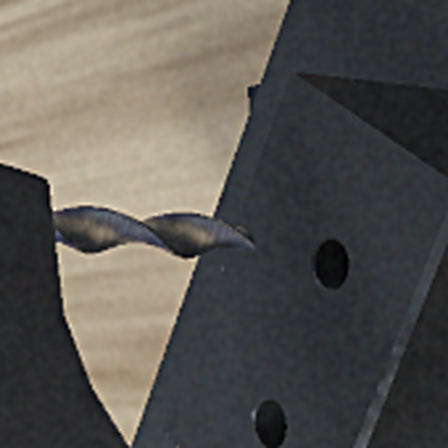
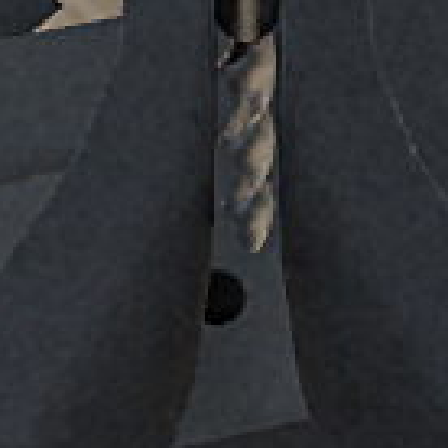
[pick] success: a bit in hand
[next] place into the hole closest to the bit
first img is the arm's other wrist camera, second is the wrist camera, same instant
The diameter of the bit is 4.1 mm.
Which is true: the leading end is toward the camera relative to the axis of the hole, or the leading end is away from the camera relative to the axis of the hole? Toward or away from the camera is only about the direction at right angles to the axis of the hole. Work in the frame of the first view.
Toward

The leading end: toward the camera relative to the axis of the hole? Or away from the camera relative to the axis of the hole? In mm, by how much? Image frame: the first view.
Toward, 2 mm

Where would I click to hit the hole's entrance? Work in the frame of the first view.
[329, 264]

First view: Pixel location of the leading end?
[241, 238]

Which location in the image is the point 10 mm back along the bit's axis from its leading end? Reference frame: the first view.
[151, 233]

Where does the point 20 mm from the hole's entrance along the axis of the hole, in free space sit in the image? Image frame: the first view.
[157, 255]

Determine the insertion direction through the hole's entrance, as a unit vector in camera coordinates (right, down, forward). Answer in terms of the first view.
[0.87, 0.12, 0.48]

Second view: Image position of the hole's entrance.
[216, 296]

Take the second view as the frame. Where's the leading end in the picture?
[246, 230]

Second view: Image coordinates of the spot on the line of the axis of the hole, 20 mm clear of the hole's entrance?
[213, 179]

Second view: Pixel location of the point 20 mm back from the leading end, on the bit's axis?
[246, 99]

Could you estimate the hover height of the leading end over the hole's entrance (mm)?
12 mm

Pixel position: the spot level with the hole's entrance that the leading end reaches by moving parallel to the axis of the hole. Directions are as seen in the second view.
[247, 296]

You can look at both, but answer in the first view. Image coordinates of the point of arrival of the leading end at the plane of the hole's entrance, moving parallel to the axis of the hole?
[341, 244]
